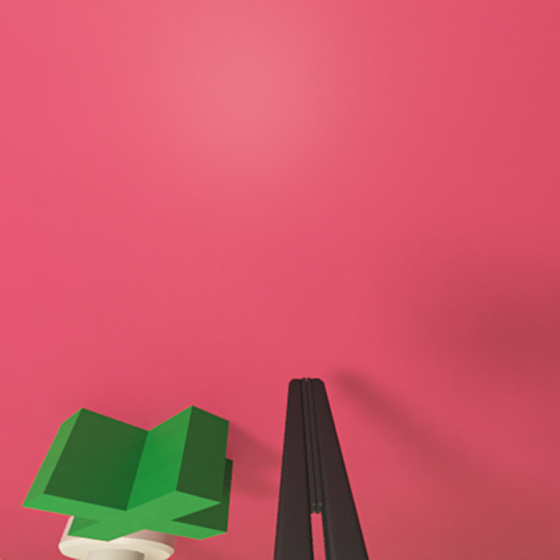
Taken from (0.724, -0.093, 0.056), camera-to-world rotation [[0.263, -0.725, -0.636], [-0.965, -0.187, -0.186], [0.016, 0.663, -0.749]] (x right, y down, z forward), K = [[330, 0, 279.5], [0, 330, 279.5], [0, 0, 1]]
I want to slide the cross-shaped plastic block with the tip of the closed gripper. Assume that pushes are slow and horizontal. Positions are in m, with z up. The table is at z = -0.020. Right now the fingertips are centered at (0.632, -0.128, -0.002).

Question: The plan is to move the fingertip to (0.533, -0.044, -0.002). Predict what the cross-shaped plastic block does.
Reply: It slides, and turns counterclockwise by about 30° (seen from above).
